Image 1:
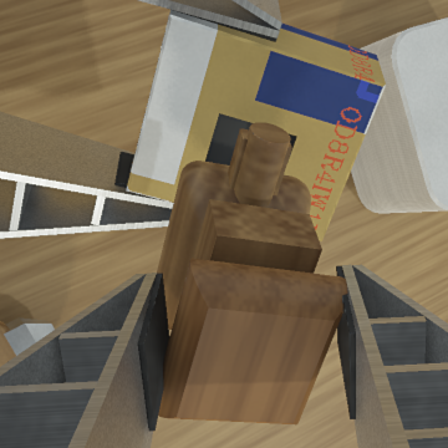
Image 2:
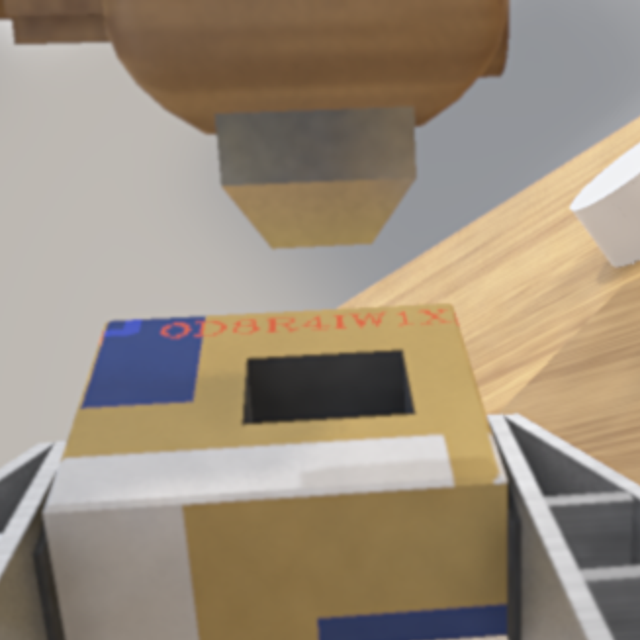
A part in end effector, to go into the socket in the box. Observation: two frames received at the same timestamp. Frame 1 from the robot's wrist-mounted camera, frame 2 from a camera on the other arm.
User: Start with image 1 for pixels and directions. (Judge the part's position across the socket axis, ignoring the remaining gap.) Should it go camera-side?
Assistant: No.

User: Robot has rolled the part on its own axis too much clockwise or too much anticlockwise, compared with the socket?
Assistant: anticlockwise

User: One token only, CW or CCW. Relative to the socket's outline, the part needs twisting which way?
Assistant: CW

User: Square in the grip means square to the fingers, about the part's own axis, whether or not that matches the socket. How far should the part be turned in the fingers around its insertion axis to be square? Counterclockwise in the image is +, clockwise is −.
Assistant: 18°

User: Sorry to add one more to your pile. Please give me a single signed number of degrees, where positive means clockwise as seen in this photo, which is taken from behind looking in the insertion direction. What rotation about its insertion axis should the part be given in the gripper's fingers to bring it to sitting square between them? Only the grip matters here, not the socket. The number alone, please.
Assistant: -18

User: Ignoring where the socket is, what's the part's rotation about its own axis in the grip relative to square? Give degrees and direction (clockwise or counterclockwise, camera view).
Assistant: 18° clockwise

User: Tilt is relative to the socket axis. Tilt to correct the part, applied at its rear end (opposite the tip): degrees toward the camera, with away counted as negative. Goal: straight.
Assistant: 2°

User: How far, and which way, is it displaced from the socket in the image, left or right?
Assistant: 5.9 mm left

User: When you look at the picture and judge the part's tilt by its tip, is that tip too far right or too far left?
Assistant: The tip is too far left.
